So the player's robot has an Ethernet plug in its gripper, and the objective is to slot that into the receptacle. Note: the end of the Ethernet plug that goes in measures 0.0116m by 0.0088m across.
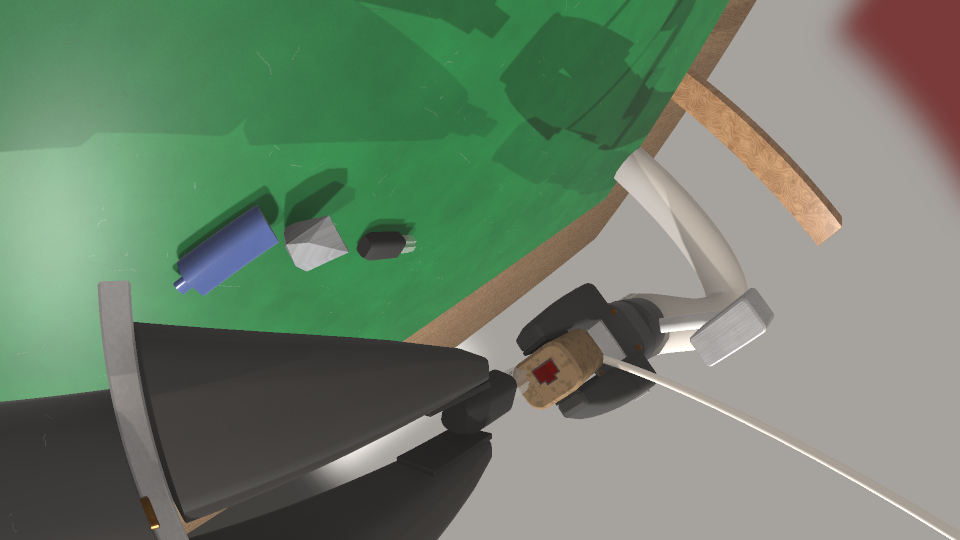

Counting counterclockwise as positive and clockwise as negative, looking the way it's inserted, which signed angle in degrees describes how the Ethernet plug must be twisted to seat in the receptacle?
-37°
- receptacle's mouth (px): (545, 371)
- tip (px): (517, 380)
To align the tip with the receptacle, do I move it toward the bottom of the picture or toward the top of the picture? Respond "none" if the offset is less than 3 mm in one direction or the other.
none
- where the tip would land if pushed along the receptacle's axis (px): (541, 366)
